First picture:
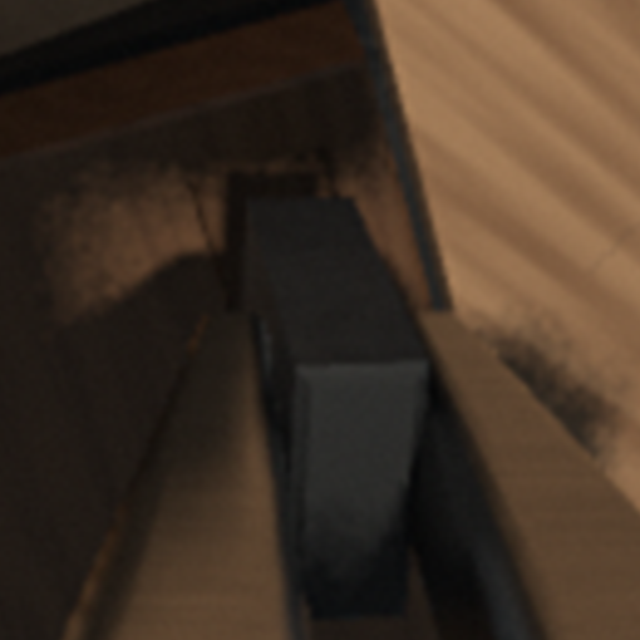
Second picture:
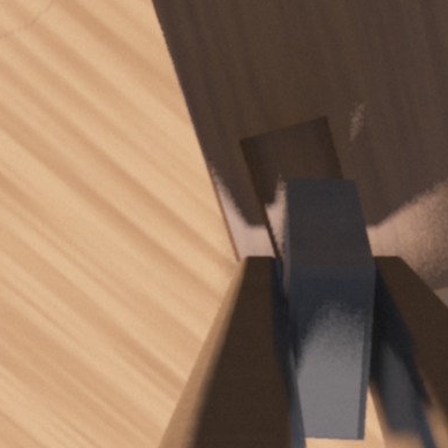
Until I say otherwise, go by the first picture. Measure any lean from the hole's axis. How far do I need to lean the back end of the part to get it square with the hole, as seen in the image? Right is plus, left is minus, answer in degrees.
-3°

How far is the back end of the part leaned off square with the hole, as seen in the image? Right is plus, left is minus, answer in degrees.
3°

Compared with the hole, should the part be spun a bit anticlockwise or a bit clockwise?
anticlockwise

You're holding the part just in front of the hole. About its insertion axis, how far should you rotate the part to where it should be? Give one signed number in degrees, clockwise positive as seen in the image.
-17°

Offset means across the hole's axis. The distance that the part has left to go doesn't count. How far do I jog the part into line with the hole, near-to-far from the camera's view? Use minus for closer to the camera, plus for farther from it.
+2.6 mm

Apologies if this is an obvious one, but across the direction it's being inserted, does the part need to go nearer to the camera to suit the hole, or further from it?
further

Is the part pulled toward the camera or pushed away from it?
pulled

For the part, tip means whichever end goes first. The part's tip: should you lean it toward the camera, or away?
away
